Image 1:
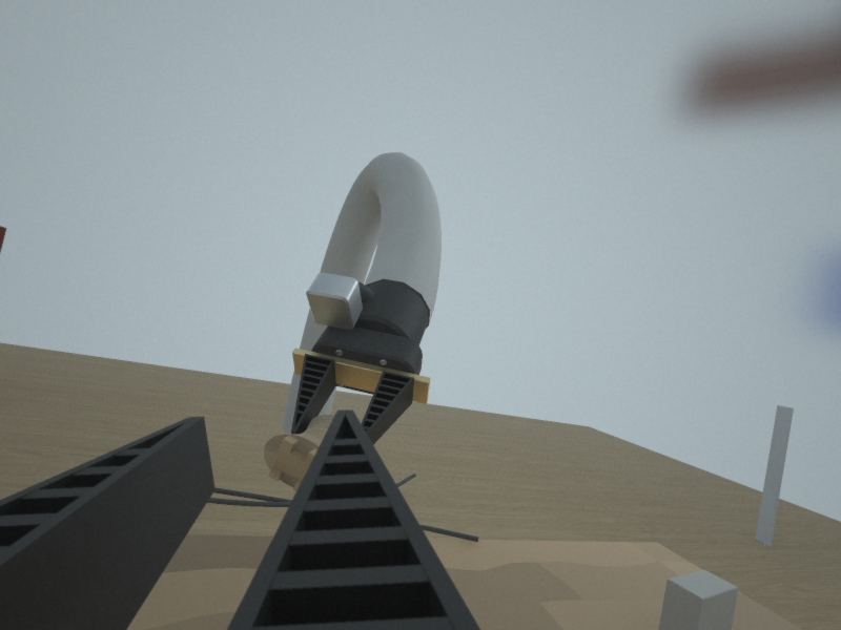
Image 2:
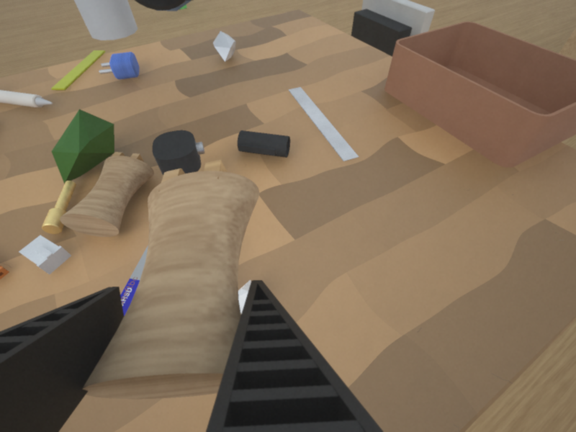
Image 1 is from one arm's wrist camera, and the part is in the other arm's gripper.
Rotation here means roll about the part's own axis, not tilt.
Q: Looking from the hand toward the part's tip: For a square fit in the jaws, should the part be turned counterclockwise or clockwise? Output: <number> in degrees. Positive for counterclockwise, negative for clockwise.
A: -12

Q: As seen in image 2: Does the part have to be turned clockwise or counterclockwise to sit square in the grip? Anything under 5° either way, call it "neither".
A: Clockwise

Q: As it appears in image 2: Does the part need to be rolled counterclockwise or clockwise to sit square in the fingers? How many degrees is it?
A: Clockwise, 12°
